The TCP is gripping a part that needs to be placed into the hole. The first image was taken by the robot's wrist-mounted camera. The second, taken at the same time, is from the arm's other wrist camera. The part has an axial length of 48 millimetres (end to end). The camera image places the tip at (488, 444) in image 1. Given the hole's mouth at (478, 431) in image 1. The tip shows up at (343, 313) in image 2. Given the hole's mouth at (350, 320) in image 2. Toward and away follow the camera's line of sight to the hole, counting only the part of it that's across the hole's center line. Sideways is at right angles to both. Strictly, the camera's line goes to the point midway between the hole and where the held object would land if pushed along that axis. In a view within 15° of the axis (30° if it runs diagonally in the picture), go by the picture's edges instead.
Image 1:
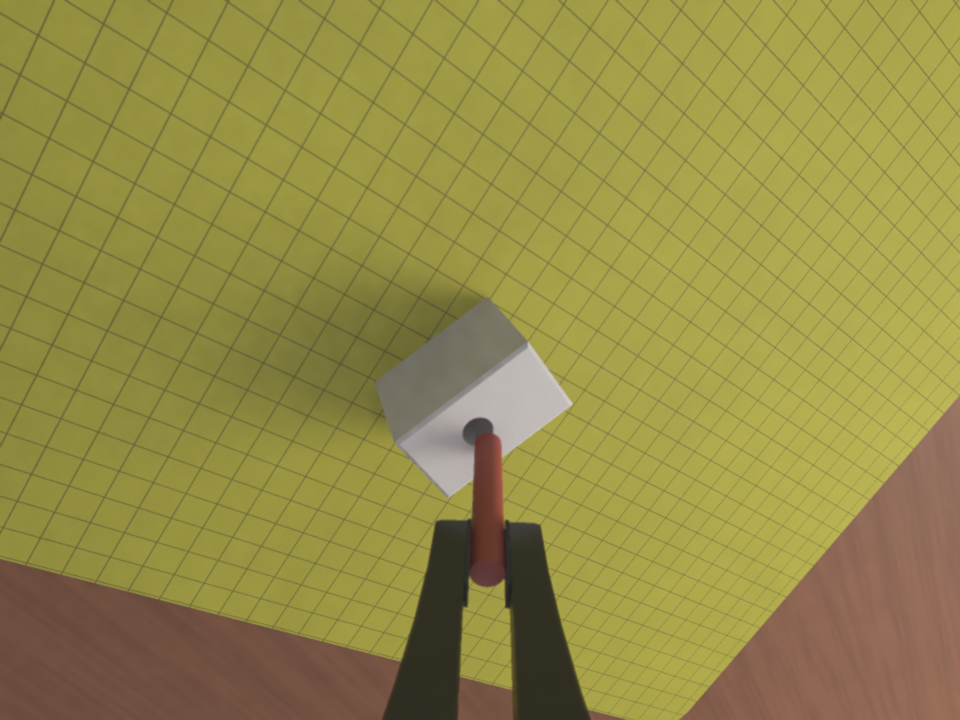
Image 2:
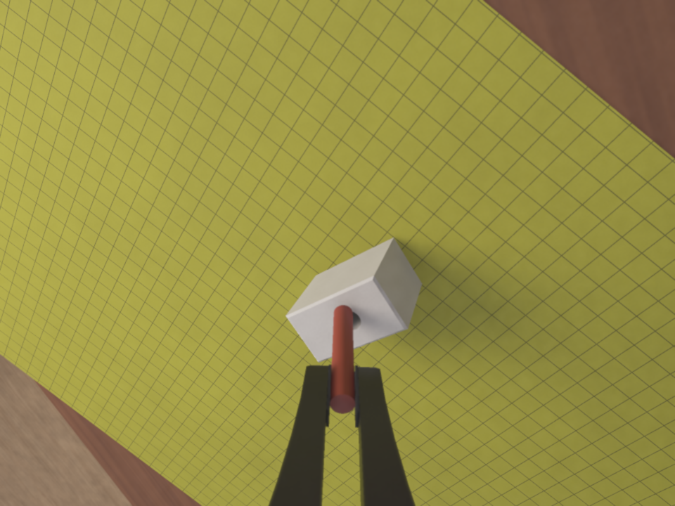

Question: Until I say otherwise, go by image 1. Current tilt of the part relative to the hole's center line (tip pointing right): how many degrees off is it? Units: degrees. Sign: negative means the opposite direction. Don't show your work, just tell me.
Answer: 15

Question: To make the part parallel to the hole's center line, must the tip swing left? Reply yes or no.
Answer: Yes

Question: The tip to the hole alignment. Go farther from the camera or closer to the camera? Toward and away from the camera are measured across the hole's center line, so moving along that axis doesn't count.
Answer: Closer

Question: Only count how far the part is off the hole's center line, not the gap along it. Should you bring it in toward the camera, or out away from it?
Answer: In toward the camera
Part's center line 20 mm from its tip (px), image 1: (487, 489)
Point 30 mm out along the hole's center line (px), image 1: (514, 497)
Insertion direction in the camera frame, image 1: [-0.29, -0.41, 0.87]
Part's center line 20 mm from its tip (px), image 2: (342, 345)
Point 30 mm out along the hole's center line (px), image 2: (324, 369)
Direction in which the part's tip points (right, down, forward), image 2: [0.00, -0.43, 0.90]
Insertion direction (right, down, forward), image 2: [0.29, -0.42, 0.86]
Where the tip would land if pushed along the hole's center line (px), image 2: (344, 311)
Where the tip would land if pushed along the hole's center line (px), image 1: (486, 442)

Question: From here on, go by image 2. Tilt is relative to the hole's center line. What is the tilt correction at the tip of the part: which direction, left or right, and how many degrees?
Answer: Right, 15°
